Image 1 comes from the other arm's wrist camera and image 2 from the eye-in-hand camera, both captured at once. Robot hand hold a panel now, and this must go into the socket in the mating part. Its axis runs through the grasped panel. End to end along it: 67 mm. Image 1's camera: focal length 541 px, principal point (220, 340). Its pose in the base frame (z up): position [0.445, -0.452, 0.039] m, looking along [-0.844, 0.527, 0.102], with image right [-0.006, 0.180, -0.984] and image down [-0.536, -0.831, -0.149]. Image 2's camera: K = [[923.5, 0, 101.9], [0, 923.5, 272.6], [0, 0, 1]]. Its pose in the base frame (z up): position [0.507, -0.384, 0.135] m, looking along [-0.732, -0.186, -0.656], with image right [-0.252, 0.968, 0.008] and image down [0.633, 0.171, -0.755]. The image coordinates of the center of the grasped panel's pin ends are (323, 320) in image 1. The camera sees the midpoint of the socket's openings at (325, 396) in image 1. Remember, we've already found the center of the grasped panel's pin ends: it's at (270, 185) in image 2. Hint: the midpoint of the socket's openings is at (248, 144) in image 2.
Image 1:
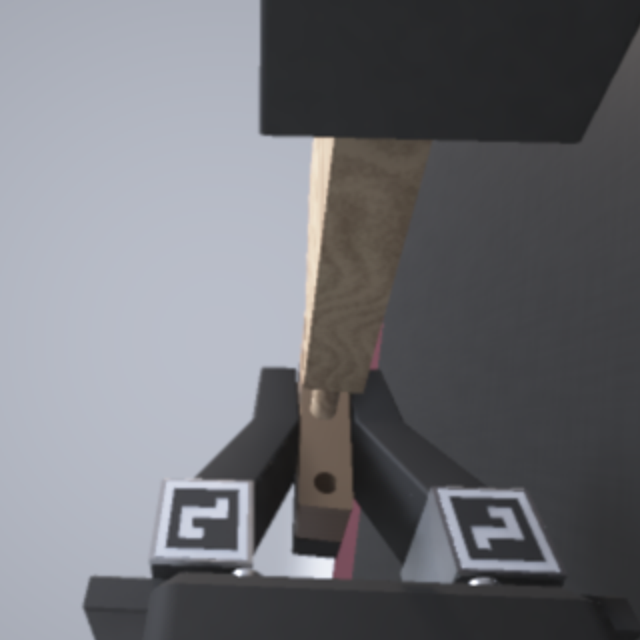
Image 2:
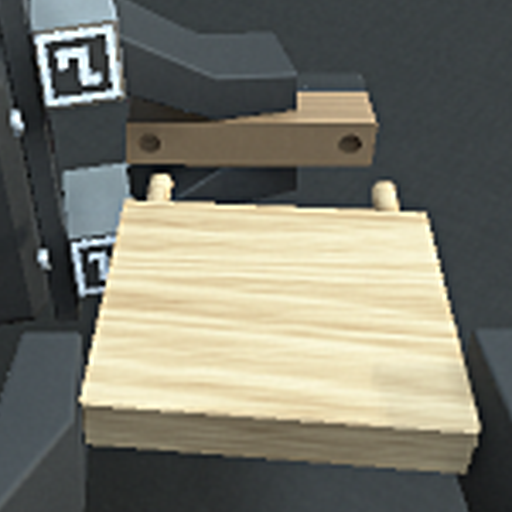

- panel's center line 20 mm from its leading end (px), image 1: (335, 242)
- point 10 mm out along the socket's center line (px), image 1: (330, 367)
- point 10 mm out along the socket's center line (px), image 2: (250, 168)
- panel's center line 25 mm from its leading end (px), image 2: (270, 260)
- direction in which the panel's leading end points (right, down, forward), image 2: [0.14, -0.60, 0.79]
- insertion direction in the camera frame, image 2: [0.08, -0.60, 0.79]
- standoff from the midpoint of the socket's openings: 21 mm
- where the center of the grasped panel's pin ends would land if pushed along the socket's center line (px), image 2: (264, 134)
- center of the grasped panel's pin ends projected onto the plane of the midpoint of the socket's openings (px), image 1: (314, 384)
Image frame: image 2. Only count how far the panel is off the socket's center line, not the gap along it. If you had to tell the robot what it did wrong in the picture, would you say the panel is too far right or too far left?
I'd say it's too far right.
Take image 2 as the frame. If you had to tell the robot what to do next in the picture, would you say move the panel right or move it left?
I'd say move it left.
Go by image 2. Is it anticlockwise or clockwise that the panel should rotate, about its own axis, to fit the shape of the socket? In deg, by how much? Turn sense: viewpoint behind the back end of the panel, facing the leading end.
0 degrees
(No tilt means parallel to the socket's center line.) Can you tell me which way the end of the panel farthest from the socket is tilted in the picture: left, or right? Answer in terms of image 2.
Left
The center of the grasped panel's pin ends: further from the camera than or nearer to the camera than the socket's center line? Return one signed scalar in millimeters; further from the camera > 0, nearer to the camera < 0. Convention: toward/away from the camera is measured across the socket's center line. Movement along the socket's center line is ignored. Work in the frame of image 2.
-2
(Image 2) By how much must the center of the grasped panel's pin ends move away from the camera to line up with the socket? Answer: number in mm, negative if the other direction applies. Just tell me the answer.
+2
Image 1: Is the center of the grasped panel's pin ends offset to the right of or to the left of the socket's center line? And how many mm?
3 mm left
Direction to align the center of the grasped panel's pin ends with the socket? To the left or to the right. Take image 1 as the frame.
right
